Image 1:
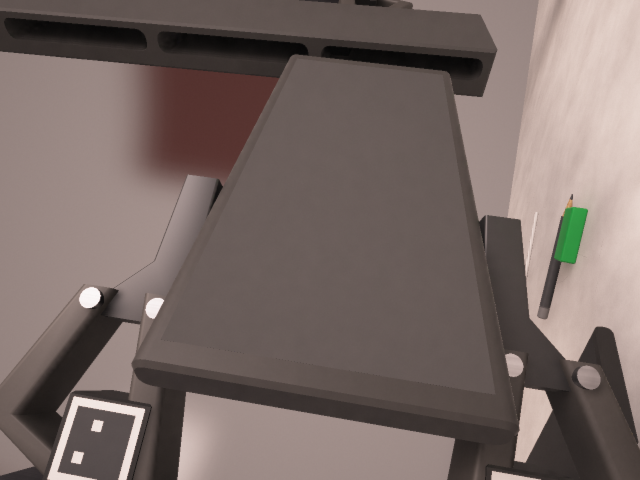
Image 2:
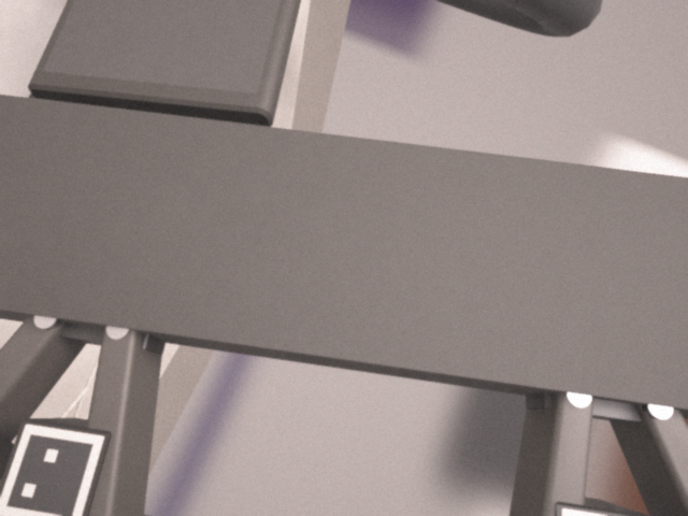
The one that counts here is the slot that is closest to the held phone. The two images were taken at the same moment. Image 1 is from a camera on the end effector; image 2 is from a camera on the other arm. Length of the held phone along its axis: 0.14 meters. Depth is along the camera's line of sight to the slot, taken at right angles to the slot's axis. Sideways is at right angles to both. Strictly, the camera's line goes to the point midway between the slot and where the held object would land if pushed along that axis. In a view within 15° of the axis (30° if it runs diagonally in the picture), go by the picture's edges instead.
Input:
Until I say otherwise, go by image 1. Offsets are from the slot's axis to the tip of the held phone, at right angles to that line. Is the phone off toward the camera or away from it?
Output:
away
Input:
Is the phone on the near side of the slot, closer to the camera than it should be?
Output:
No
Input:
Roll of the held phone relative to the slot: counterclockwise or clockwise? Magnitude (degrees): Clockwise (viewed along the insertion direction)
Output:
1° clockwise
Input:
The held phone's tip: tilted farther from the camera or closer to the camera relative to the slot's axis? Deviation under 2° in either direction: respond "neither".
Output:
neither
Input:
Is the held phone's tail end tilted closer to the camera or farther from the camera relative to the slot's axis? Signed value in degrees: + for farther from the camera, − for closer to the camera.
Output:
1
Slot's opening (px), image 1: (399, 63)
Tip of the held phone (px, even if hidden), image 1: (368, 72)
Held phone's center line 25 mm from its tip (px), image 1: (364, 99)
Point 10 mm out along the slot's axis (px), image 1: (399, 72)
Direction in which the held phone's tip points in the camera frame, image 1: [0.15, -0.68, 0.71]
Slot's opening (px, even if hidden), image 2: (90, 121)
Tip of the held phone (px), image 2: (149, 109)
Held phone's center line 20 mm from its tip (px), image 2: (169, 49)
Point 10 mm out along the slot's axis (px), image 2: (102, 89)
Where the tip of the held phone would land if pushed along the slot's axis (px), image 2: (141, 132)
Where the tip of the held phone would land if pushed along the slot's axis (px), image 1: (369, 65)
